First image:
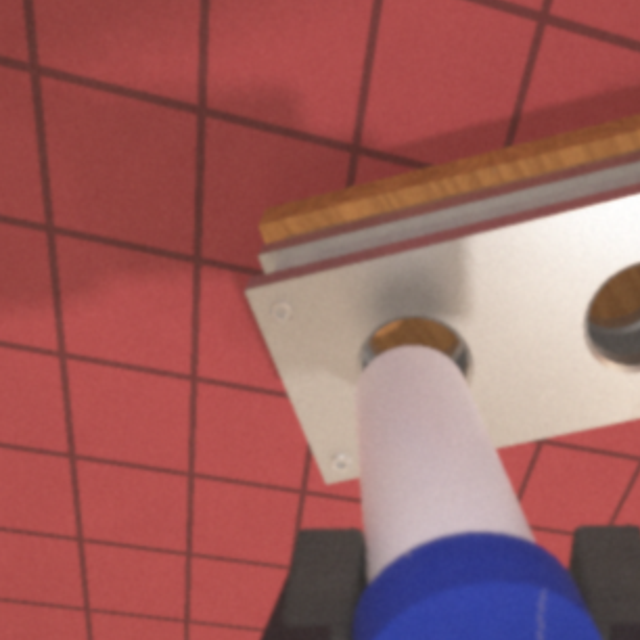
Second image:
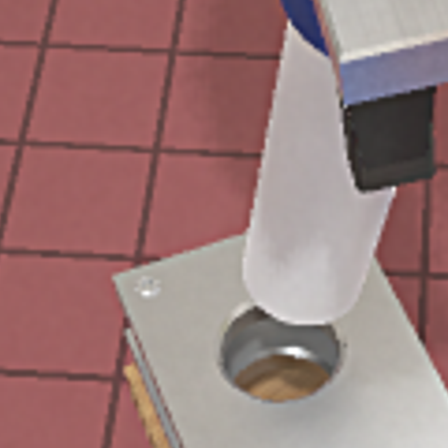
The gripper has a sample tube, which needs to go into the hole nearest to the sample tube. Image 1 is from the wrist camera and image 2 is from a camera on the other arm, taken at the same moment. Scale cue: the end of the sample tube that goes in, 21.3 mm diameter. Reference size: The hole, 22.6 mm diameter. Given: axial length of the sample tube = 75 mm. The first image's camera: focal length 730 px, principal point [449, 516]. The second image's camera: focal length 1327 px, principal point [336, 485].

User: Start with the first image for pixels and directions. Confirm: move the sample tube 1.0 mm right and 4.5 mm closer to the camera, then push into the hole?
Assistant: Not yet. That move goes the wrong way. Swing the sample tube's tail end 5° left and 9° farther from the camera, pivoting on its leading end. Move the sample tube 1.0 mm right and 4.5 mm farther from the camera. Then push it straight in.
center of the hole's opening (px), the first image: [415, 370]
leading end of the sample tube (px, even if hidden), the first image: [410, 399]
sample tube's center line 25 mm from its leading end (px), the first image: [426, 460]
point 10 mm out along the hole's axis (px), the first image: [416, 395]
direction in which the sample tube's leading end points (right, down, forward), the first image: [-0.14, -0.52, 0.84]
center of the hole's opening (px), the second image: [280, 346]
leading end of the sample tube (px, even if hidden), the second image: [301, 276]
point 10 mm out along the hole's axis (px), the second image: [278, 315]
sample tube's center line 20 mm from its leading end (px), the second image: [319, 208]
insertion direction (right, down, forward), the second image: [-0.01, 0.48, 0.88]
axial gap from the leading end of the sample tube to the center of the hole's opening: 19.0 mm
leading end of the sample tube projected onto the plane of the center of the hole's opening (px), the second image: [303, 338]
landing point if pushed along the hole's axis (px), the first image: [409, 351]
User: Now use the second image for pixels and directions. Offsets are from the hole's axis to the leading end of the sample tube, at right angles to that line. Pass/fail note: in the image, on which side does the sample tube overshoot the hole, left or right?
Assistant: Right
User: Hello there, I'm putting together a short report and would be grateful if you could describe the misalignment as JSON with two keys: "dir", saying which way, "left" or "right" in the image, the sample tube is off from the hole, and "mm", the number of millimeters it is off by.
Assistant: {"dir": "right", "mm": 4.4}
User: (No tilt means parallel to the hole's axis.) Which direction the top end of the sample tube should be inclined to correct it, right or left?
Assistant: It should be inclined to the left.
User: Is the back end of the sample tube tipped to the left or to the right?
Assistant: right
